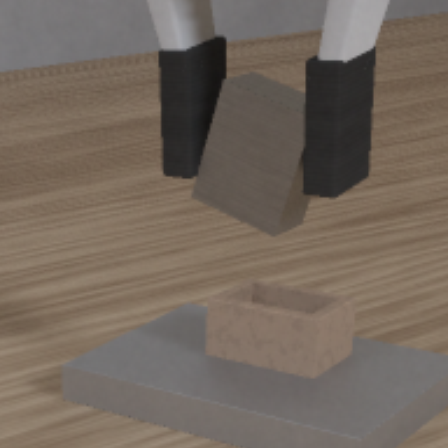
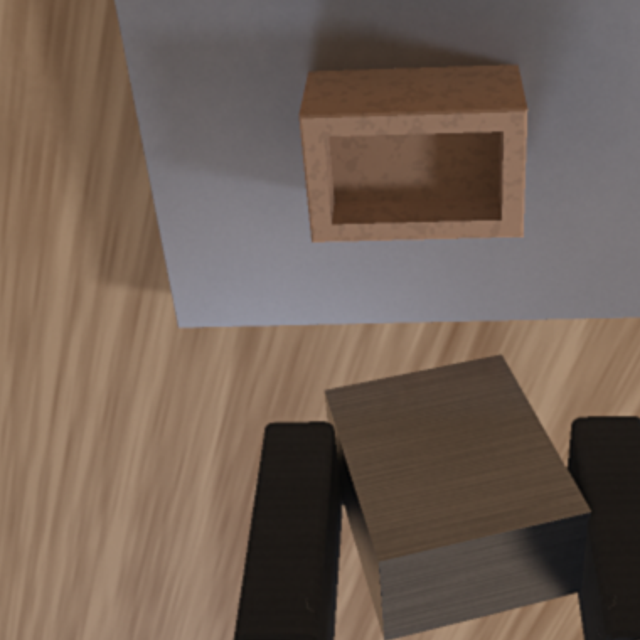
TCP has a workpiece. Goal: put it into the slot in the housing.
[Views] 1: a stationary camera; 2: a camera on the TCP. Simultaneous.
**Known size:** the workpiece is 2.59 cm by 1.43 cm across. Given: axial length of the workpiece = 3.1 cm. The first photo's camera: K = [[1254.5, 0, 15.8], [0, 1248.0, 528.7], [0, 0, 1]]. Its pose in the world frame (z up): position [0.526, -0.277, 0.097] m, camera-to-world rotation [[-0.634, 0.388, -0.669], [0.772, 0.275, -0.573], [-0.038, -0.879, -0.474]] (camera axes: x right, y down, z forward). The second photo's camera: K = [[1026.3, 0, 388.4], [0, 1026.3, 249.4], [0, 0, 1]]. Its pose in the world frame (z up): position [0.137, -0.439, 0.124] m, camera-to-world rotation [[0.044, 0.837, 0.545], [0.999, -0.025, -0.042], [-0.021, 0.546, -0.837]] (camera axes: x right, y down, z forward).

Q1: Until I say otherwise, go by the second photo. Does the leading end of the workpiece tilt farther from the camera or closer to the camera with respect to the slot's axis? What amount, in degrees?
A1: farther, 1°

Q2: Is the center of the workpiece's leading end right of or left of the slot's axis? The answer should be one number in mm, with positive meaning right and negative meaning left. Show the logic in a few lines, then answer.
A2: Leading end at (416, 410), slot at (414, 179)
Gap along the axis ≈ 29.4 mm
Pushed straight in, it lands at (415, 291)
Its miss has a component of 0.8 px right
Scale that way ≈ 6.15 px/mm
Offset = 0.8 / 6.15 = 0.1 mm
Answer: 0.1

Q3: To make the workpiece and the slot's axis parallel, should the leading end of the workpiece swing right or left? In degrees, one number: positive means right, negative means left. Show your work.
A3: Leading end at (416, 410)
30 mm back along its center line: (483, 570)
If it were straight, that would be at (416, 579)
The difference has a component of 67.7 px right
At about 8.33 px/mm, that's 67.7 / 8.33 = 8.1 mm
Its back end leans asin(8.1 / 30) = 16° that way, so its leading end points left
Answer: 16

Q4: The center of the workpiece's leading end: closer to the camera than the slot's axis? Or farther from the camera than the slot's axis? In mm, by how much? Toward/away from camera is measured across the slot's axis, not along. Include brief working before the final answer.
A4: The second photo: leading end at (416, 410), slot at (414, 179)
The first photo: leading end at (246, 210), slot at (281, 297)
Let g be the gap along the axis, d the offset away from the second photo's camera, and s the offset to the right in the second photo
s ≈ 0.1 mm
In the second photo it looks 33.2 mm out along the axis: 0.49 g + 0.87 d = 33.2
In the first photo it looks 22.1 mm out along the axis: 0.95 g - 0.27 d - 0.15 s = 22.1
Solving: g = 29.4 mm, d = 21.6 mm
Answer: farther, 21.6 mm
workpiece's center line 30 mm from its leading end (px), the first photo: (281, 98)
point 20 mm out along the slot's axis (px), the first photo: (286, 228)
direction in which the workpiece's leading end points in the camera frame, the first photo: [-0.17, 0.77, 0.61]
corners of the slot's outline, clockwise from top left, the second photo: (323, 136), (503, 131), (502, 220), (331, 224)
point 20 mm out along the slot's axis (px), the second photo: (414, 249)
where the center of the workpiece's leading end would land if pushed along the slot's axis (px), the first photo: (240, 318)

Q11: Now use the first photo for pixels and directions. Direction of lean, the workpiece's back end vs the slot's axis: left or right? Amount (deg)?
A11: right, 14°

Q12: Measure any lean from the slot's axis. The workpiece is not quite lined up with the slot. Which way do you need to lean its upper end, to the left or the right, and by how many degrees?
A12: To the left, 14°
